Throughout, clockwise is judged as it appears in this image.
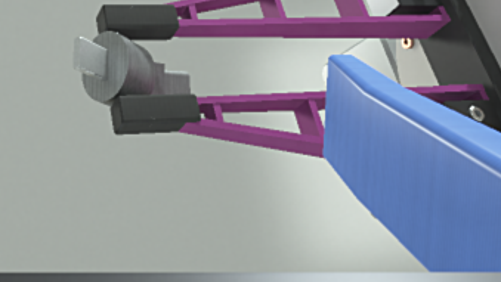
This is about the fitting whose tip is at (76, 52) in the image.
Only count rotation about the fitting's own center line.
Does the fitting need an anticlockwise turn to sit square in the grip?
yes
